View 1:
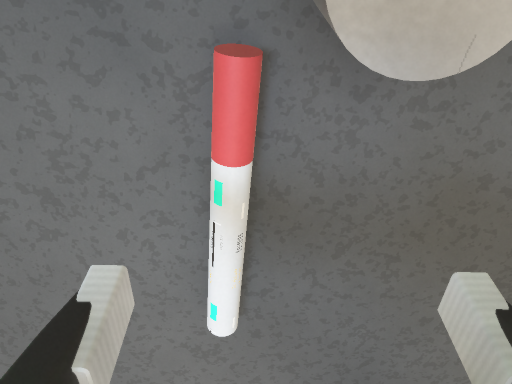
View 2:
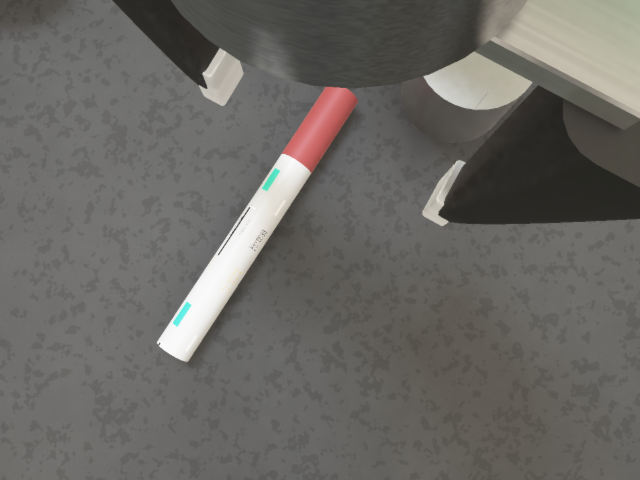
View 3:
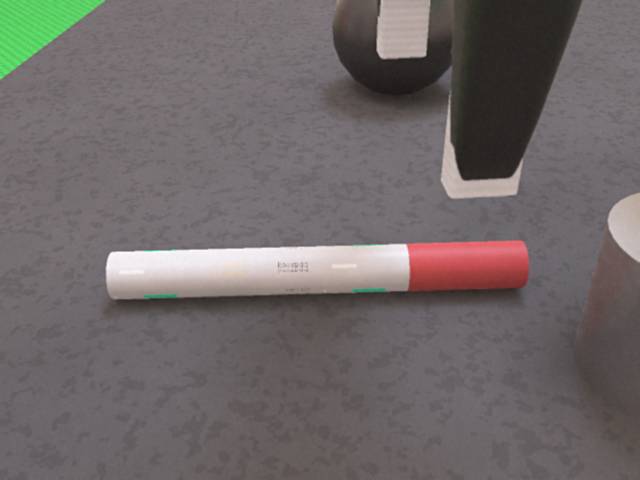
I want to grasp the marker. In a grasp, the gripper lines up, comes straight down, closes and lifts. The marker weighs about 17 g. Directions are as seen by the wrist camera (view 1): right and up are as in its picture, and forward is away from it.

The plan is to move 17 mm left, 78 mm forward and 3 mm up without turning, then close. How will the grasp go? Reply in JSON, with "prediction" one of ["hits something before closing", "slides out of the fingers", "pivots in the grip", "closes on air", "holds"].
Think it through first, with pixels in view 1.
Open fingertips: (147, 238) and (323, 241)
Their height above the table: 8 mm
Way in: clear.
The fingers overlap it by 8 mm from their tips.
Width at the pads: 15 mm
Once gripped, the pads press on it about 5° from head-on.
Weight: about 17 g
Center of mass: (228, 217), 12 mm horizontally from the middle of where it's gripped
The pads can hold that.
Answer: {"prediction": "holds"}

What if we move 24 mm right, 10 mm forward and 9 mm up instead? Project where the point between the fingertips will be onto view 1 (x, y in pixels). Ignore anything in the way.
(373, 247)

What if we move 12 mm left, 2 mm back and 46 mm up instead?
(239, 100)

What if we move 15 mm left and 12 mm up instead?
(229, 240)

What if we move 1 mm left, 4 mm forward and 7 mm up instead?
(283, 256)

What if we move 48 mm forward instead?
(277, 257)

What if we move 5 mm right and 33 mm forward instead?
(296, 264)

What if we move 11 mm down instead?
(288, 334)
